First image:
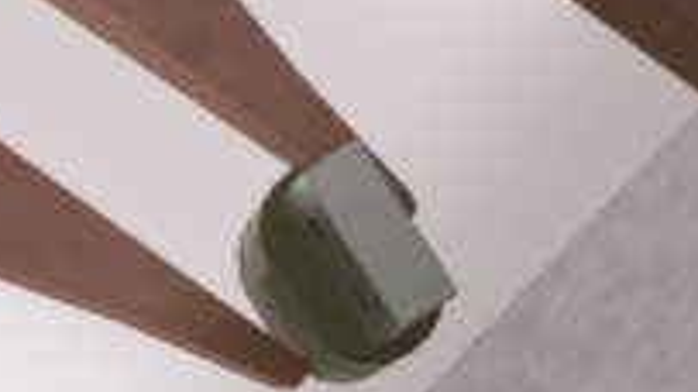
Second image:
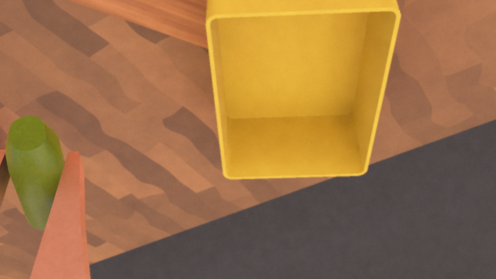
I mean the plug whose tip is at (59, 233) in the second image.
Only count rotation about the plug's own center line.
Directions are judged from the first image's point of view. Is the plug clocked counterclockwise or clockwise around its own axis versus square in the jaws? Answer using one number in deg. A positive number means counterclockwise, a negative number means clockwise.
-23
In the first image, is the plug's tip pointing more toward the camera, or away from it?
toward
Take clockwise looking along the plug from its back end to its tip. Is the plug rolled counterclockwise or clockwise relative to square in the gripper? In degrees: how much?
23 degrees counterclockwise
